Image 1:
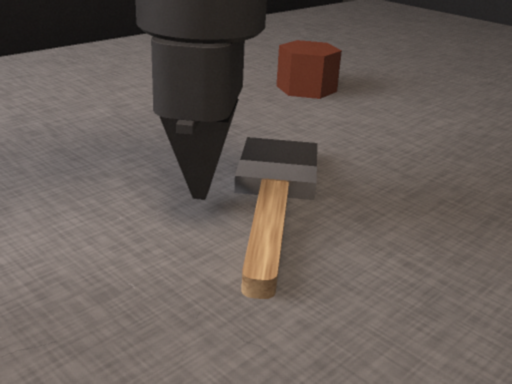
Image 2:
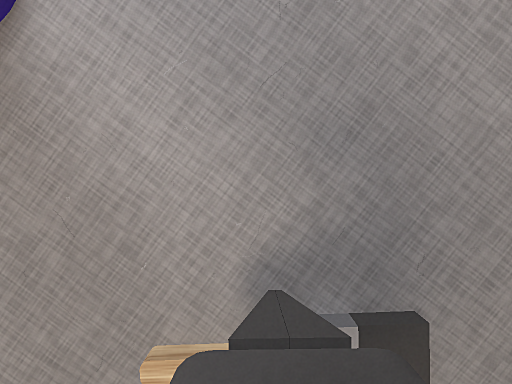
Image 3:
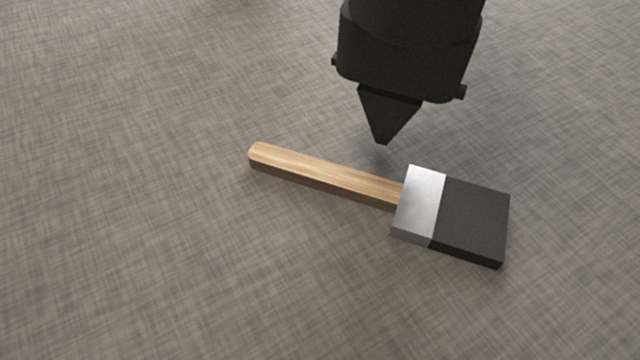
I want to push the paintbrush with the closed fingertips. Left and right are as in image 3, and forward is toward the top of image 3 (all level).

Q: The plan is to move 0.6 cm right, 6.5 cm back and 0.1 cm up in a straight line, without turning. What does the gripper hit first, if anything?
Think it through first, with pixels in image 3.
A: Path of the gripper's tip: (382, 141) to (400, 212)
Height above the table: 0.8 cm to 0.9 cm
After 3.5 cm, a finger hits the paintbrush at (397, 182).
Answer: The paintbrush
